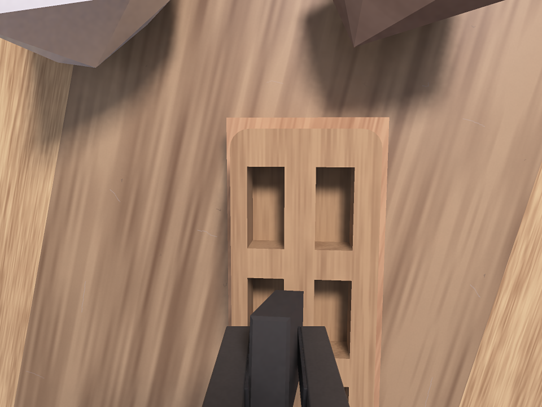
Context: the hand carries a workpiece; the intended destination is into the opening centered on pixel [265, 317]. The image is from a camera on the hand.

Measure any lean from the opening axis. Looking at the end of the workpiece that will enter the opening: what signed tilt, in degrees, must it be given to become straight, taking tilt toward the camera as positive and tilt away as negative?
10°
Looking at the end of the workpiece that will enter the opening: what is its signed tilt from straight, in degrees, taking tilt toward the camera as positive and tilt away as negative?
-10°
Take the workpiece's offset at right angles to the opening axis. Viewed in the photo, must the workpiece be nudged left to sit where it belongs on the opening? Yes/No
Yes
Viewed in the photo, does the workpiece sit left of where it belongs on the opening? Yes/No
No
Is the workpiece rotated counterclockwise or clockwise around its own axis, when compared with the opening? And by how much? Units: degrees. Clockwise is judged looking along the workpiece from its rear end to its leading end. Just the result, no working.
0°
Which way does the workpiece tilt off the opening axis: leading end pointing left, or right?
right
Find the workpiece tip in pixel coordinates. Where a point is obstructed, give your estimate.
(289, 327)
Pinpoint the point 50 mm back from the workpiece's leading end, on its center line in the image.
(269, 369)
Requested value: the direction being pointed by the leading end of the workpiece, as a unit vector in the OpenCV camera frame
[0.13, 0.06, 0.99]
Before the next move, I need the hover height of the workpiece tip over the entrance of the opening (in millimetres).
4.3 mm
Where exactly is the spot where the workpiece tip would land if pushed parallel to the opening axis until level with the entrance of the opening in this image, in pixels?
(289, 322)
